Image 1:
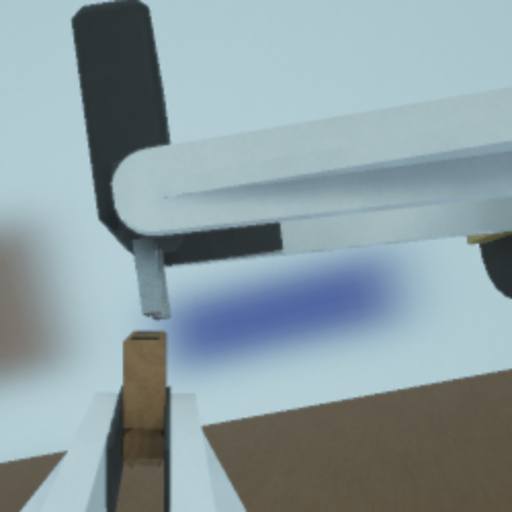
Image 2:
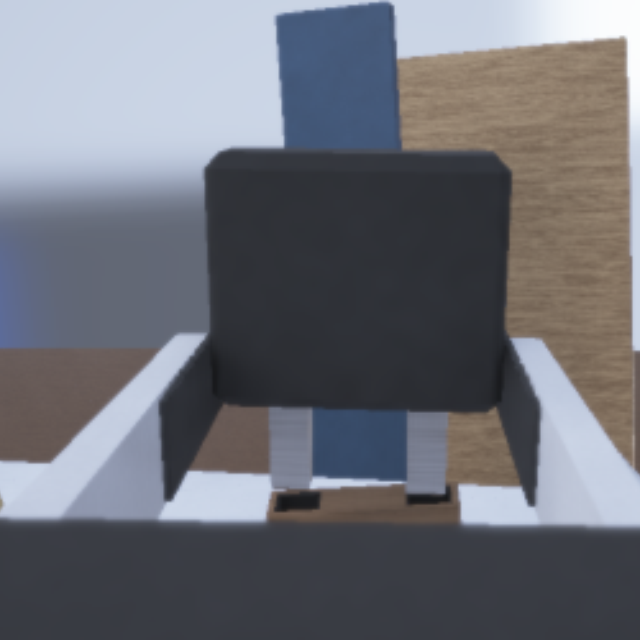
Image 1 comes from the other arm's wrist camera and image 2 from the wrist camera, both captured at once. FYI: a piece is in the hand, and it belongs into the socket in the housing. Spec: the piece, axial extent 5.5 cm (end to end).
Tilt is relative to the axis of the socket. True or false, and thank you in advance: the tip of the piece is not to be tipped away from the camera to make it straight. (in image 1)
False
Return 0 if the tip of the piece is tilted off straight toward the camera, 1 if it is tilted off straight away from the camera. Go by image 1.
0
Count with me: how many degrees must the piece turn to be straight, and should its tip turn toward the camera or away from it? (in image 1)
4 degrees, away from the camera.
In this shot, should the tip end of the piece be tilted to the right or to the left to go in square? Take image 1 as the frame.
It should be tilted to the left.
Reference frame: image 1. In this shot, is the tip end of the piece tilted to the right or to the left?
It's tilted to the right.
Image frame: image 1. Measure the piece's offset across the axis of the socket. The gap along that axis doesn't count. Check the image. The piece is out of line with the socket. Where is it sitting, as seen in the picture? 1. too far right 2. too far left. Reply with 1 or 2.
1
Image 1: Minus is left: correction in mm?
-2.3 mm
